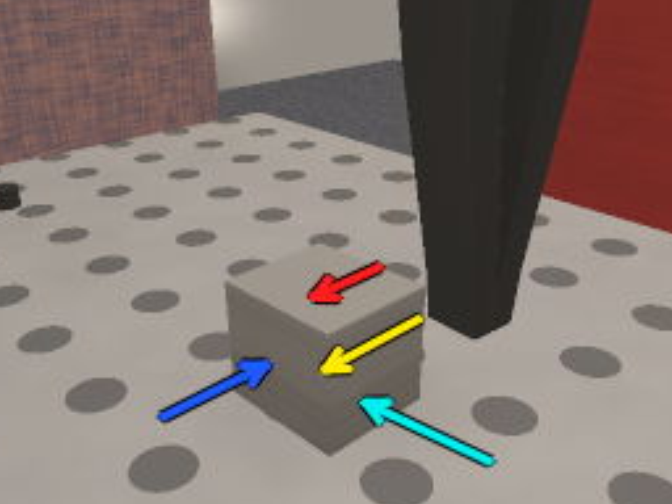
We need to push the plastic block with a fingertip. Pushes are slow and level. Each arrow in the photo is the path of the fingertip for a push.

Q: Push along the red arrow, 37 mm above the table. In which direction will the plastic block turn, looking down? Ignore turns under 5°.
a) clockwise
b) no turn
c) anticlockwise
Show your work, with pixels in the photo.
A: The push goes from [379, 267] to [314, 296].
In the photo, it goes mostly left.
The center of mass is at [324, 341]. Projected to the push's height, it's at [324, 314].
The push's line passes above the center of mass.
Pushing left, above the center of mass, turns it counterclockwise.
Answer: c
